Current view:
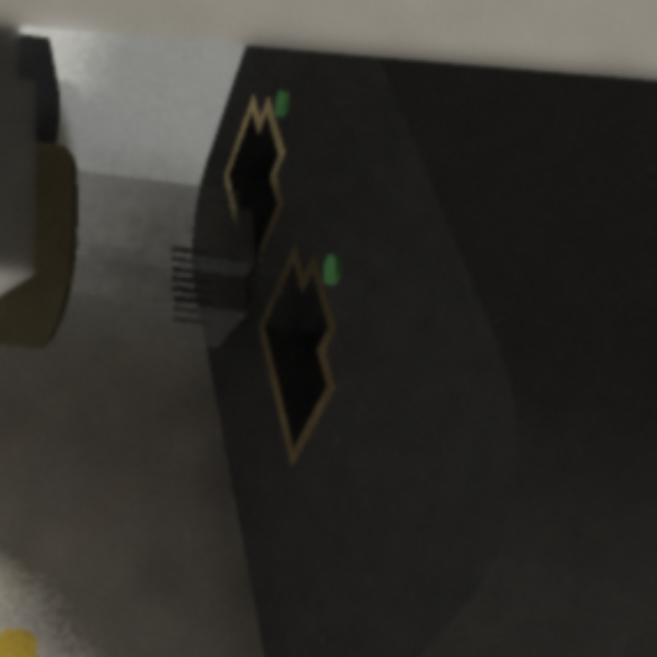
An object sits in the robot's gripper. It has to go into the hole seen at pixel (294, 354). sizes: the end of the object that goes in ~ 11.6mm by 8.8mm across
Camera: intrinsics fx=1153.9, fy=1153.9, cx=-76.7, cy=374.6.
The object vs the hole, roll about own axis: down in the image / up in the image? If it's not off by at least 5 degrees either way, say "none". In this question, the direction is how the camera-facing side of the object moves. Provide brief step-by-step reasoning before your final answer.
Across its leading end, its midline runs from (227, 211) to (234, 330)
Matched to the hole, that would run from (220, 224) to (241, 319)
So it's rolled about 16° down in the image
Final answer: Down
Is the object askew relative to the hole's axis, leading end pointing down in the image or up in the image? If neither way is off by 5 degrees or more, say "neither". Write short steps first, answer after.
Leading end at (230, 269)
10 mm back along its center line: (116, 256)
If it were straight, that would be at (114, 260)
The difference has a component of 4.7 px up in the image
At about 11.93 px/mm, that's 4.7 / 11.93 = 0.4 mm
Its back end leans asin(0.4 / 10) = 2° that way, so its leading end points down in the image
Final answer: neither
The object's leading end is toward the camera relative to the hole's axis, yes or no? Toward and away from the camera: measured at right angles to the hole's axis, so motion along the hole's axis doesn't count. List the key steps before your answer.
Leading end at (230, 269), hole at (294, 354)
Gap along the axis ≈ 0.5 mm
Pushed straight in, it lands at (236, 270)
Its miss has a component of 65.1 px away from the camera
Scale that way ≈ 4.28 px/mm
Offset = 65.1 / 4.28 = 15.2 mm
Final answer: No
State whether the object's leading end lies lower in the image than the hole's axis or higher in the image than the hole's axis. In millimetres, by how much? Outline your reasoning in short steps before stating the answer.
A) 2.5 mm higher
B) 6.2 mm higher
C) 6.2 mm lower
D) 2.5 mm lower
Leading end at (230, 269), hole at (294, 354)
Gap along the axis ≈ 0.5 mm
Pushed straight in, it lands at (236, 270)
Its miss has a component of 79.1 px up in the image
Scale that way ≈ 12.77 px/mm
Offset = 79.1 / 12.77 = 6.2 mm
Final answer: B
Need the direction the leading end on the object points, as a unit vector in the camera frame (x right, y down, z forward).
[0.99, 0.11, 0.09]
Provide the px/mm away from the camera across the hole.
5.1
